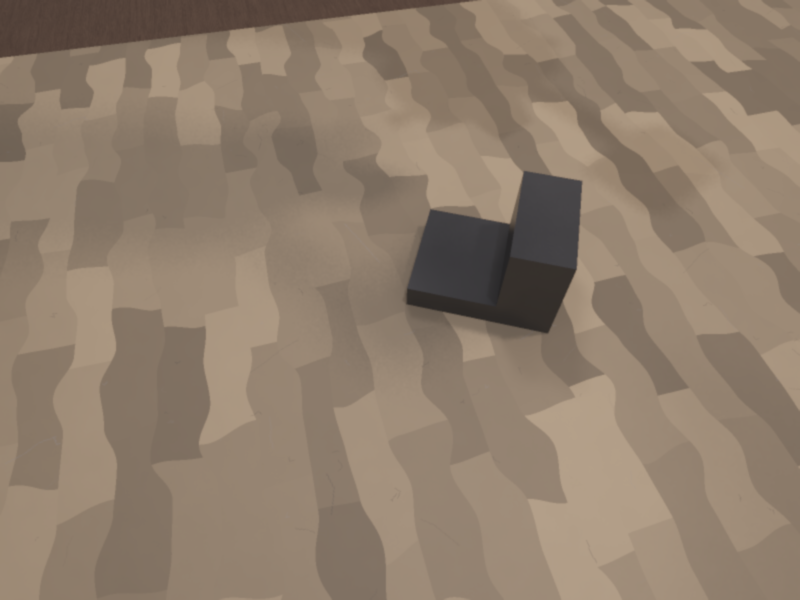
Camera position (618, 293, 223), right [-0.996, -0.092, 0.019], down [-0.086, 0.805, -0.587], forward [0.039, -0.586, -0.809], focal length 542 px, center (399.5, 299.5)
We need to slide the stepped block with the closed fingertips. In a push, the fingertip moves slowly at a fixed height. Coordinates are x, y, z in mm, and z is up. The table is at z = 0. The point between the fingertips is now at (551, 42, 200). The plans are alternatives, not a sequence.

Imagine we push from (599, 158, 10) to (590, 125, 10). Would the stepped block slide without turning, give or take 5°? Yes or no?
No

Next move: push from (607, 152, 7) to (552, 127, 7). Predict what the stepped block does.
It slides, and turns counterclockwise by about 20° (seen from above).

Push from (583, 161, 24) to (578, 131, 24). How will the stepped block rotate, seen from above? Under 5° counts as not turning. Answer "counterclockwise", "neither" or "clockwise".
neither
